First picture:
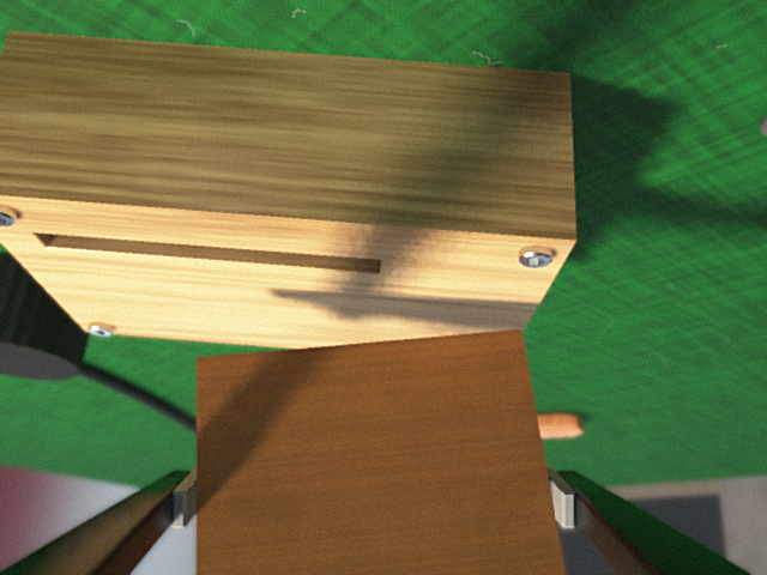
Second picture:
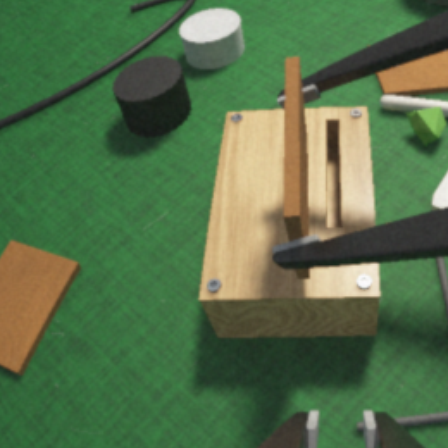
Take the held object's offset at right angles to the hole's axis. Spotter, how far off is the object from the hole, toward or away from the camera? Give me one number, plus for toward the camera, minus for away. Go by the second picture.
+28.0 mm
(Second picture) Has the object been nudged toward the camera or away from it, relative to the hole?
Toward it
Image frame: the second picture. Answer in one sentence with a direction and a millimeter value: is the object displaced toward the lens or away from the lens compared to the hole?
It is displaced 28.0 mm toward the lens.
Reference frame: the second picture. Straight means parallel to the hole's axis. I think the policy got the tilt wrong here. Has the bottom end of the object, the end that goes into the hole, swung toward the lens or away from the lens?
away
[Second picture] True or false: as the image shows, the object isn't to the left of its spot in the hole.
False
